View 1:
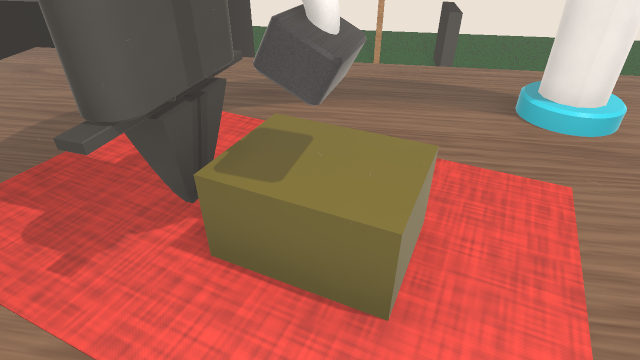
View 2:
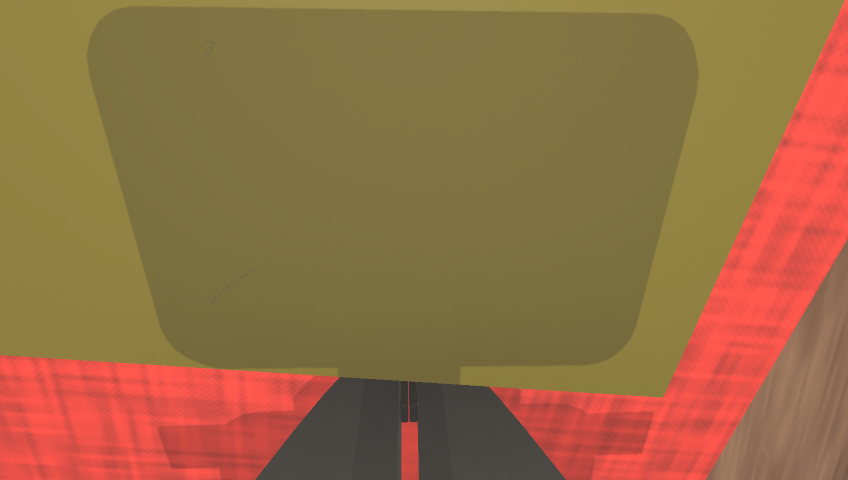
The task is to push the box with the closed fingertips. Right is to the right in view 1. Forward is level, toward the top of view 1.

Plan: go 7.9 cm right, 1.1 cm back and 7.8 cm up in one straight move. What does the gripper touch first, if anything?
The box
